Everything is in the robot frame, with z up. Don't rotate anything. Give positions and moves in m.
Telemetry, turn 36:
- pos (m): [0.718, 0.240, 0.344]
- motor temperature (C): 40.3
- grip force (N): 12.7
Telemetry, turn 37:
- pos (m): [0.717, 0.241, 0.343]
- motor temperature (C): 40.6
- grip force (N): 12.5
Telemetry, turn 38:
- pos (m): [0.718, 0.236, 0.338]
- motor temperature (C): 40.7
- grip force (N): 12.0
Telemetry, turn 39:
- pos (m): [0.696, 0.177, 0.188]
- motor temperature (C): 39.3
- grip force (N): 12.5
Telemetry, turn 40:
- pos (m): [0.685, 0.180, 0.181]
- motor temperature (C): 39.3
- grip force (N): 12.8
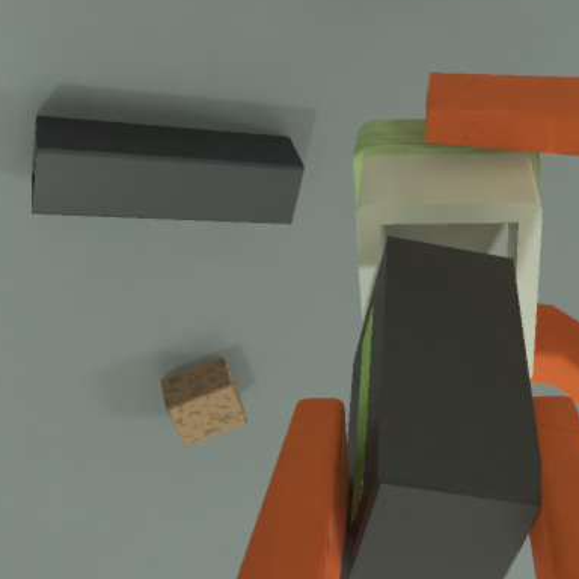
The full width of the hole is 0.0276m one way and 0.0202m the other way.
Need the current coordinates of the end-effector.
[0.685, 0.180, 0.181]
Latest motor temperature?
39.3 C
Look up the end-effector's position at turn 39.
[0.696, 0.177, 0.188]
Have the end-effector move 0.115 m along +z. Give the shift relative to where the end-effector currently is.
[0.000, 0.000, 0.115]
